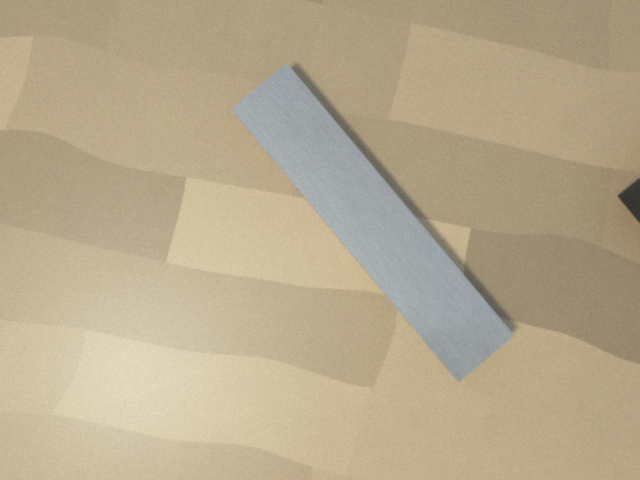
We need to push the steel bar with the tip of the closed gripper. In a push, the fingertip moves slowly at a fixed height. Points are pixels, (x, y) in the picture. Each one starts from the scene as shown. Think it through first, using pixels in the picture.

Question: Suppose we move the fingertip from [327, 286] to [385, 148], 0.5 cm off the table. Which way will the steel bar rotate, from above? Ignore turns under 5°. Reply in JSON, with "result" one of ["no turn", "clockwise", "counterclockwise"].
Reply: Center of mass: [371, 222]
Looking along the push, its line passes 0.9 cm left of the center of mass.
Pushing on the left turns it clockwise.
Answer: {"result": "clockwise"}

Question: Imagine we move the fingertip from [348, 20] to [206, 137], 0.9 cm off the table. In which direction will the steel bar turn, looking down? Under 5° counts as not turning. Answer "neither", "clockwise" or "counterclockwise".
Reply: Center of mass: [371, 222]
Looking along the push, its line passes 10.3 cm right of the center of mass.
Pushing on the right turns it counterclockwise.
Answer: counterclockwise

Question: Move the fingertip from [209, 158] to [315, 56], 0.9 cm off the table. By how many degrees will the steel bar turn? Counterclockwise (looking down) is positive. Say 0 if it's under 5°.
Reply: Center of mass: [371, 222]
Looking along the push, its line passes 9.6 cm left of the center of mass.
Pushing on the left turns it clockwise.
Answer: -26

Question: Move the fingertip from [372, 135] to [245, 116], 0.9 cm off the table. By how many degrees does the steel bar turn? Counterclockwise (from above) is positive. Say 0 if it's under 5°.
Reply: Center of mass: [371, 222]
Looking along the push, its line passes 5.2 cm right of the center of mass.
Pushing on the right turns it counterclockwise.
Answer: 19

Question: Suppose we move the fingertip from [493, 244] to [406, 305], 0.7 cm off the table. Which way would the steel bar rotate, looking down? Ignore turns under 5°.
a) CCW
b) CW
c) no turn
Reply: Center of mass: [371, 222]
Looking along the push, its line passes 5.3 cm left of the center of mass.
Pushing on the left turns it clockwise.
Answer: b

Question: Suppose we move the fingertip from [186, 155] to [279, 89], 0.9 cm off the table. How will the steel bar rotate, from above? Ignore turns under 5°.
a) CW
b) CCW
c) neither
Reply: Center of mass: [371, 222]
Looking along the push, its line passes 9.7 cm left of the center of mass.
Pushing on the left turns it clockwise.
Answer: a

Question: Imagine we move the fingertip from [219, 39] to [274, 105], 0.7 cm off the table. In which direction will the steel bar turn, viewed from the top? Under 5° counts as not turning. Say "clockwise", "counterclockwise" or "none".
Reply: Center of mass: [371, 222]
The line of the push goes through the center of mass.
That leaves almost no lever to turn it.
Answer: none

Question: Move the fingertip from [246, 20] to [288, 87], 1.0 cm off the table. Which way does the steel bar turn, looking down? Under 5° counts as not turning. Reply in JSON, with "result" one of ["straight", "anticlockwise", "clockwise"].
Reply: Center of mass: [371, 222]
The line of the push goes through the center of mass.
That leaves almost no lever to turn it.
Answer: {"result": "straight"}
